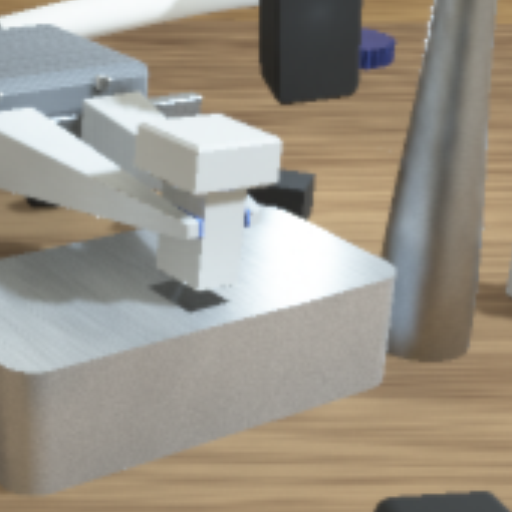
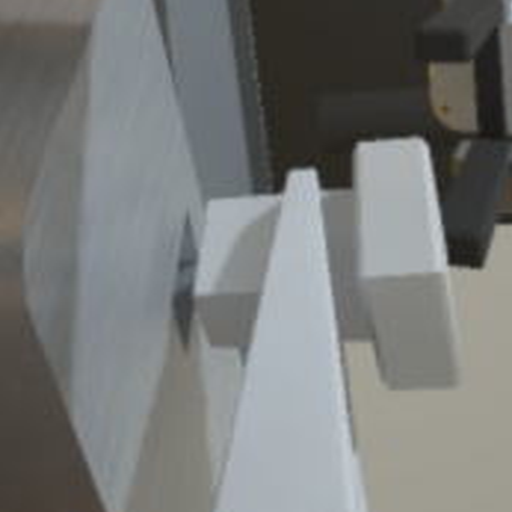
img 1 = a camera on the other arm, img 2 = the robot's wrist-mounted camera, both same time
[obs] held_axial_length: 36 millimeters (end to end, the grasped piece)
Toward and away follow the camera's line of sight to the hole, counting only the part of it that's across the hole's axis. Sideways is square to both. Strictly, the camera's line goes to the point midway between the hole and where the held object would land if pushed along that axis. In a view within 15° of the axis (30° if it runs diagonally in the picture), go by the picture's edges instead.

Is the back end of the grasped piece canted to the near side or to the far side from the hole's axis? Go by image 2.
near side
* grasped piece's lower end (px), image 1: x=196, y=276
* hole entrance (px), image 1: x=188, y=294
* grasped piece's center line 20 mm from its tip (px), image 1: x=203, y=197
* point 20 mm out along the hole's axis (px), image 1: x=192, y=216
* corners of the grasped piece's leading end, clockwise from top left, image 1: x=155, y=268, x=194, y=261, x=237, y=284, x=197, y=292
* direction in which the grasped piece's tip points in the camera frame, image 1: [-0.07, 0.92, 0.40]
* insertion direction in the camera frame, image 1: [-0.04, 0.90, 0.44]
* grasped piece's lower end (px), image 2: x=208, y=271
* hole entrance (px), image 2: x=186, y=280
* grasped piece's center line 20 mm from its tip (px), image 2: x=335, y=263
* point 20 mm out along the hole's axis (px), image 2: x=312, y=276
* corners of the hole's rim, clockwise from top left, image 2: x=187, y=208, x=200, y=259, x=186, y=359, x=171, y=305
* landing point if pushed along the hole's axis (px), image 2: x=183, y=272
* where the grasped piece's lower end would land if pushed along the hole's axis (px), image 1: x=195, y=291
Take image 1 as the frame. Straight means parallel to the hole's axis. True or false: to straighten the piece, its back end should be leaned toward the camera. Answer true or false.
true
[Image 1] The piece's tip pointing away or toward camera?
toward
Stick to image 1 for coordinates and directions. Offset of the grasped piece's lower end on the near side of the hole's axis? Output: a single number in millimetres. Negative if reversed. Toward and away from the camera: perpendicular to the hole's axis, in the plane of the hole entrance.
-1.6
